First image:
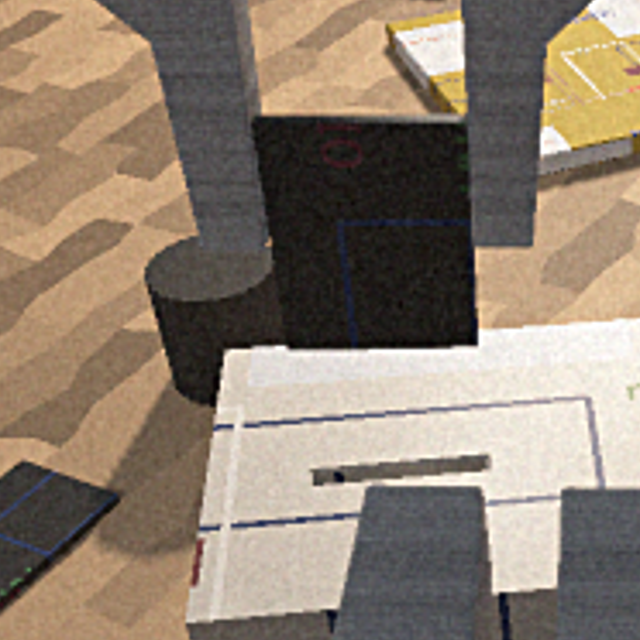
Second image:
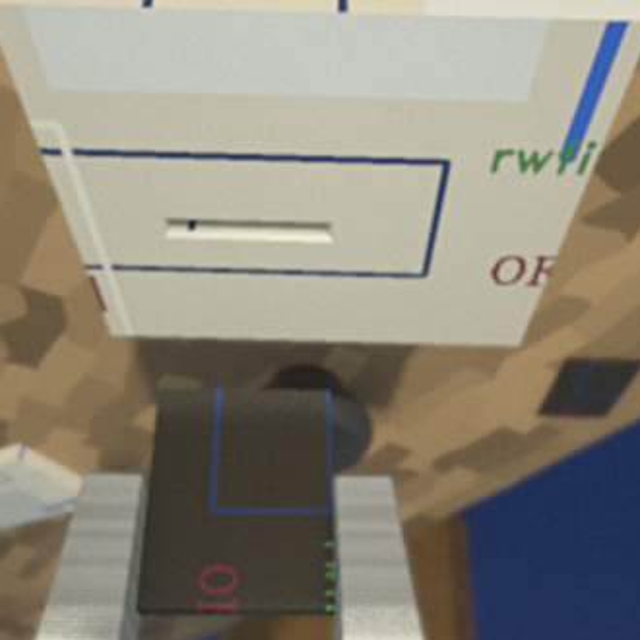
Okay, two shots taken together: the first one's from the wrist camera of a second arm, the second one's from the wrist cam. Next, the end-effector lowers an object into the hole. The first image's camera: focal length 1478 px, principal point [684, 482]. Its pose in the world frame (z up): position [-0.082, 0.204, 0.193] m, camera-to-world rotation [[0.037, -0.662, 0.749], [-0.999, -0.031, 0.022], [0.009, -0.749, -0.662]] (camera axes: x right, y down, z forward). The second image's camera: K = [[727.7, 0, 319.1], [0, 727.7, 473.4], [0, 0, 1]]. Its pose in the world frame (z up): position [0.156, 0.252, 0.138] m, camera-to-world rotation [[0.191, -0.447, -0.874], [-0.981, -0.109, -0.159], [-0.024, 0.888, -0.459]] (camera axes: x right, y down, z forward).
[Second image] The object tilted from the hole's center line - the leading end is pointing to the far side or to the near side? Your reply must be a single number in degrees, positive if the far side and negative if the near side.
0
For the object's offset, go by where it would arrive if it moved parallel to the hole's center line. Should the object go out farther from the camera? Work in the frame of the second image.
No
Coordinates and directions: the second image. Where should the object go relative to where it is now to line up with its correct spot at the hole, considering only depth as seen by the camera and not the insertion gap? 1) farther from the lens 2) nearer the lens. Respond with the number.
2
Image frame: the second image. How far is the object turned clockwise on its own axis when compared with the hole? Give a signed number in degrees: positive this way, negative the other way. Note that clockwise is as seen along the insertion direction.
+2
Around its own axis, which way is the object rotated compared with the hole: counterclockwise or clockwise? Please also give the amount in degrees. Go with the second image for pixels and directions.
2° clockwise
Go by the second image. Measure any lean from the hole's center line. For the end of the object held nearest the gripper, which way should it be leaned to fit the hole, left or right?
left
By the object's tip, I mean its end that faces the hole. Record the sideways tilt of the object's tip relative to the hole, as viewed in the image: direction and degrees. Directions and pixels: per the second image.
Left, 2°
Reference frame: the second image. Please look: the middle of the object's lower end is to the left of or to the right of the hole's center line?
right
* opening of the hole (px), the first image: [400, 469]
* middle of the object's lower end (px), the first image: [384, 345]
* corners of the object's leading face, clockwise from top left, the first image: [288, 342], [478, 339], [478, 348], [287, 352]
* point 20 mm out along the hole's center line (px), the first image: [382, 356]
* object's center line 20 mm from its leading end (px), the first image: [370, 209]
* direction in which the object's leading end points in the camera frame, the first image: [-0.05, 0.75, 0.66]
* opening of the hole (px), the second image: [247, 230]
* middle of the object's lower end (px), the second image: [244, 392]
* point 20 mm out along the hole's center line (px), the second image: [237, 336]
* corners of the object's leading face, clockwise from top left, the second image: [158, 387], [330, 390], [329, 398], [160, 395]
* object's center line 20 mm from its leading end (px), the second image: [240, 522]
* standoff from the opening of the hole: 25.7 mm
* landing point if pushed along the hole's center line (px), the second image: [256, 256]
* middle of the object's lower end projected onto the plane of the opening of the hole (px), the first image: [407, 494]
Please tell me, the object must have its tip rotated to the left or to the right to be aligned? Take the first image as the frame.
To the right.
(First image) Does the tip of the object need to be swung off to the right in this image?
Yes.
